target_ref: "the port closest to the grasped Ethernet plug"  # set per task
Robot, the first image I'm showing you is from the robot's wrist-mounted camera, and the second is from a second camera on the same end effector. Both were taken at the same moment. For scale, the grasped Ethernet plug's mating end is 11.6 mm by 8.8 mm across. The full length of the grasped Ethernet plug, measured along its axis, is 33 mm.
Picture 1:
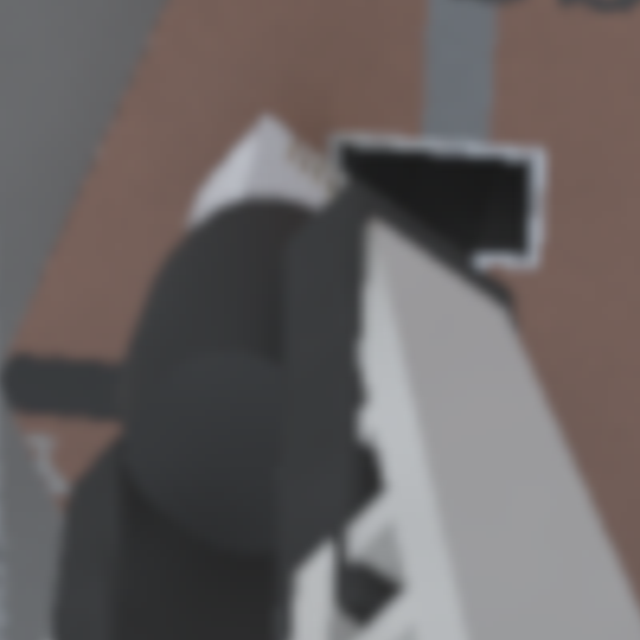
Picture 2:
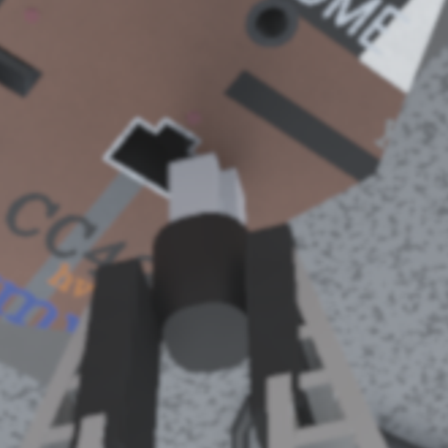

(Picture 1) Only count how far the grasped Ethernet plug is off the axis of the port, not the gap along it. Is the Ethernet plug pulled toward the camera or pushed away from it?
pushed

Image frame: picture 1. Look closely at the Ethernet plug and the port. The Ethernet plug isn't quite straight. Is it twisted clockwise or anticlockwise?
clockwise

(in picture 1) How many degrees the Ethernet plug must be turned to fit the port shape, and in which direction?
37° counterclockwise

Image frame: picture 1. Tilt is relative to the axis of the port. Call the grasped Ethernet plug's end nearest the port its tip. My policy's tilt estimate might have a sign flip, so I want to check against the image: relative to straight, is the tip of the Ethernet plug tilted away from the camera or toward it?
The tip is tilted away from the camera.

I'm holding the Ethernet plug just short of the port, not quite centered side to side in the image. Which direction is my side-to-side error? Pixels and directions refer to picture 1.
Leftward.

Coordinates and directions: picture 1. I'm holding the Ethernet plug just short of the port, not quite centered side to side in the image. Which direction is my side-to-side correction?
Rightward.

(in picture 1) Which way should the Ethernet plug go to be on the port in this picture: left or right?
right
